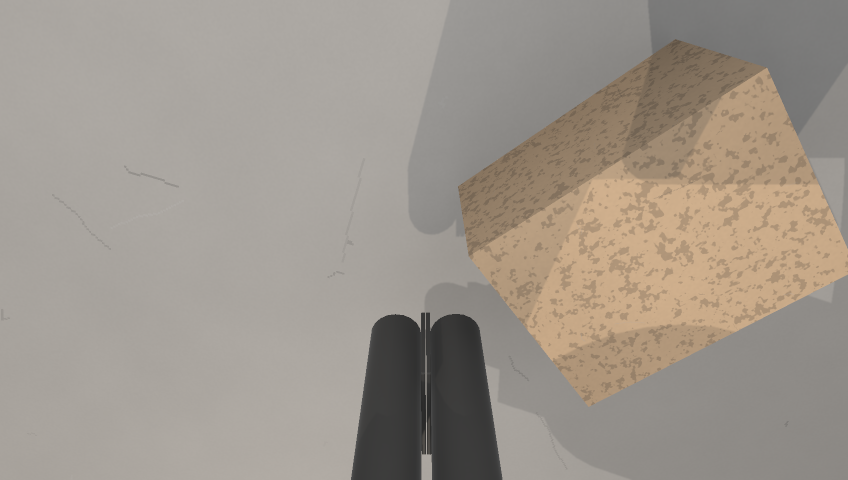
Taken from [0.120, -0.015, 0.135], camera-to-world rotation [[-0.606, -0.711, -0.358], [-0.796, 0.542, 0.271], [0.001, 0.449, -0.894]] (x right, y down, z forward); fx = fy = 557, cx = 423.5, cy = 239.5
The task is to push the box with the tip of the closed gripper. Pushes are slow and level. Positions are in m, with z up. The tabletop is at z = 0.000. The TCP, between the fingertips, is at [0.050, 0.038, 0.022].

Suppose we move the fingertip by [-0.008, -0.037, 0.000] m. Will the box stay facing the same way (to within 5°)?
No.
